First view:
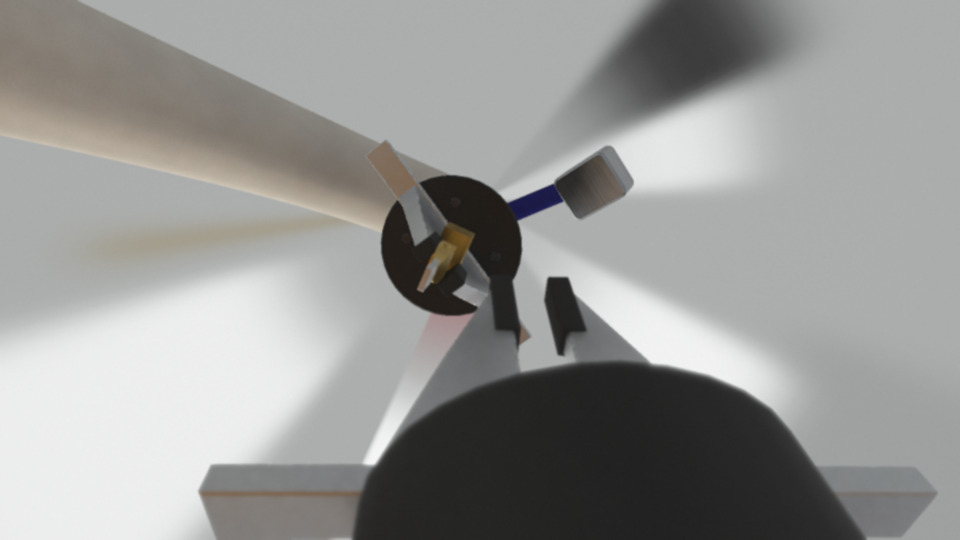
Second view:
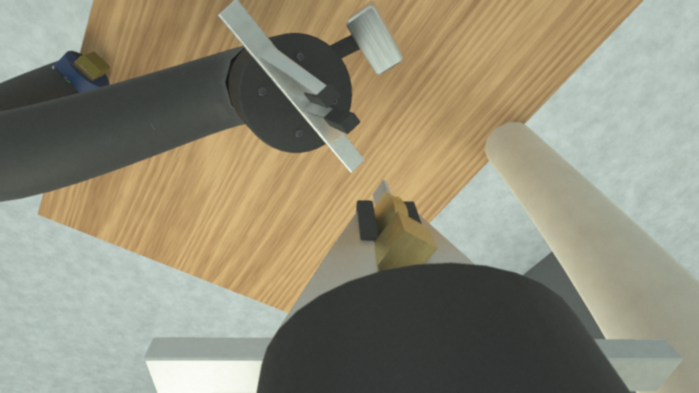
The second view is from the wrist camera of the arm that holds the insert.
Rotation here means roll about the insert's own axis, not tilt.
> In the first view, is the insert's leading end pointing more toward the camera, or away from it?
toward

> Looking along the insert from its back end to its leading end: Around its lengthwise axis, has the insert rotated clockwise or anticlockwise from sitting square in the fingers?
clockwise
